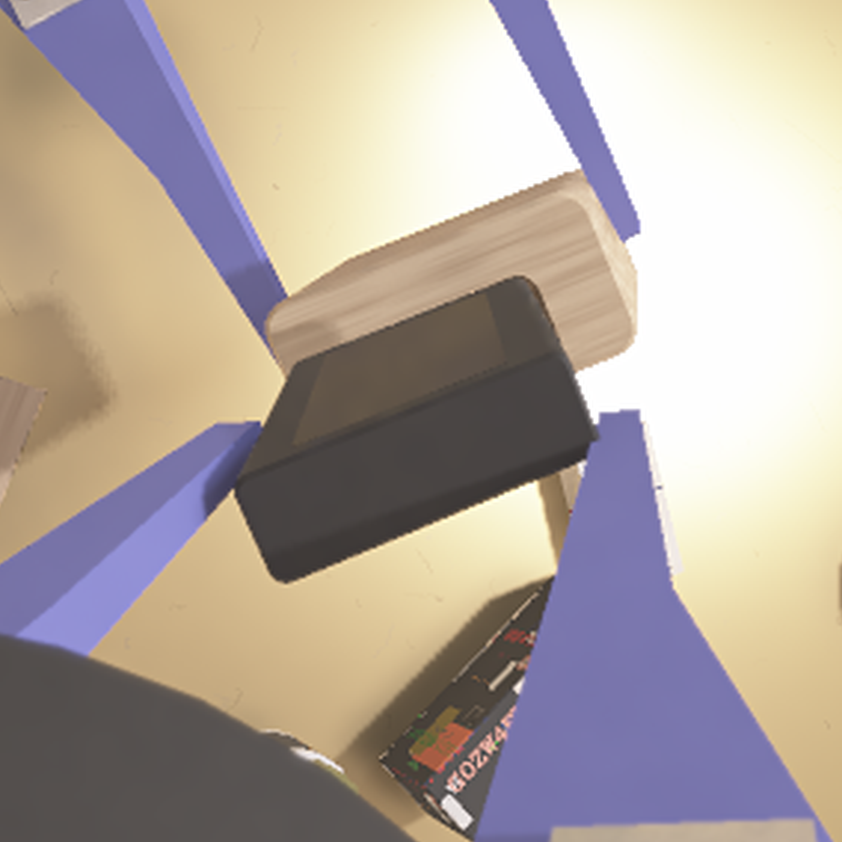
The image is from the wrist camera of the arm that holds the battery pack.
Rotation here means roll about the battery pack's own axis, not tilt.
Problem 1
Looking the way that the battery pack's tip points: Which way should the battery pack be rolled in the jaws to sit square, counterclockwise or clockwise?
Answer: Clockwise

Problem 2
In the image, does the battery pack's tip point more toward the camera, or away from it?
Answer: Away

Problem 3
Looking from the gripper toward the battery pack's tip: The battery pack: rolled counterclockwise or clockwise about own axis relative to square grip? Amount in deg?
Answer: 18.2° counterclockwise
